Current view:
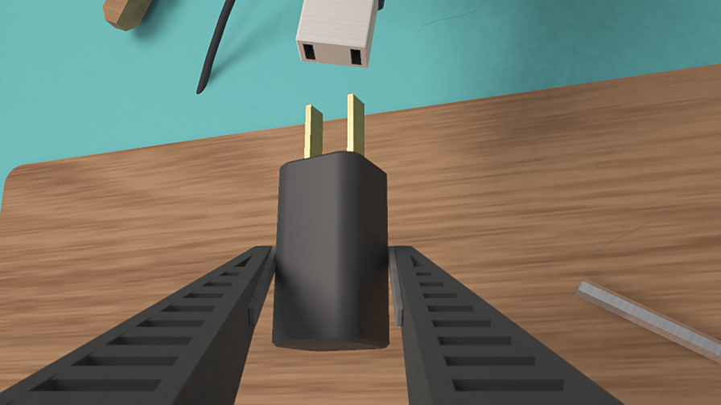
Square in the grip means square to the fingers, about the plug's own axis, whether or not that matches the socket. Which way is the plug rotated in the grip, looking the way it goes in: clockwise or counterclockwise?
counterclockwise
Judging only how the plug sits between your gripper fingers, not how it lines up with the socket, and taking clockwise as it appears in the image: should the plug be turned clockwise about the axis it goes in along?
Yes
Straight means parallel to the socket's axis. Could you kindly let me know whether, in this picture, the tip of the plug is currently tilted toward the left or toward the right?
The tip is tilted toward the left.
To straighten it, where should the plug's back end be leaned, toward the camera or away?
It should be leaned away from the camera.
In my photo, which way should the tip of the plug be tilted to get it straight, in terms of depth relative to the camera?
Toward the camera
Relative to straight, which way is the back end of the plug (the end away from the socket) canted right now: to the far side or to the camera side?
Camera side
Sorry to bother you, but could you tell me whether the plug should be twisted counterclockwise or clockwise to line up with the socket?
Clockwise
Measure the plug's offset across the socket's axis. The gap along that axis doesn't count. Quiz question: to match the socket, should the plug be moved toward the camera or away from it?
Toward it
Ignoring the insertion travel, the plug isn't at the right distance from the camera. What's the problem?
It's too far from the camera.
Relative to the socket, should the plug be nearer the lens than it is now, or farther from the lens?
Nearer
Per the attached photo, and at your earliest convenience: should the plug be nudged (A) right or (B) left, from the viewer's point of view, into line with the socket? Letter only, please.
B
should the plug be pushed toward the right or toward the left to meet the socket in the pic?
toward the left
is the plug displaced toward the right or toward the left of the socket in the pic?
toward the right
